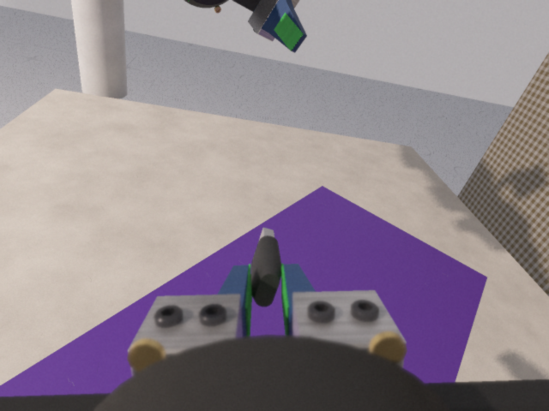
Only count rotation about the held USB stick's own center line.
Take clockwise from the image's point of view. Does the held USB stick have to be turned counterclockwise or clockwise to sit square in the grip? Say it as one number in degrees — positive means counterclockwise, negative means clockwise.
+19
